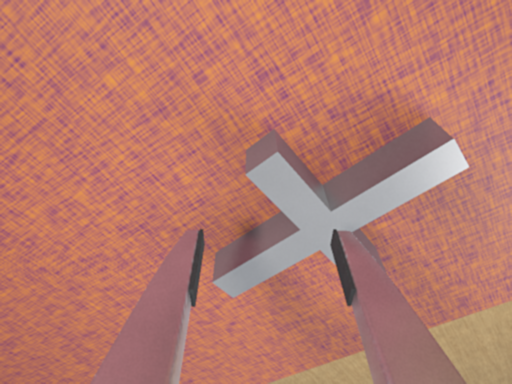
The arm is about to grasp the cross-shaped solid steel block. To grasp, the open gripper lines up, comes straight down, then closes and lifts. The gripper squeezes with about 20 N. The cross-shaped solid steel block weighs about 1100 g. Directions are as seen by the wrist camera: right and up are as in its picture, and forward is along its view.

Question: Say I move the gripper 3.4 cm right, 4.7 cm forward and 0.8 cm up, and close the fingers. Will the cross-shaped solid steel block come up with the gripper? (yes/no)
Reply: yes
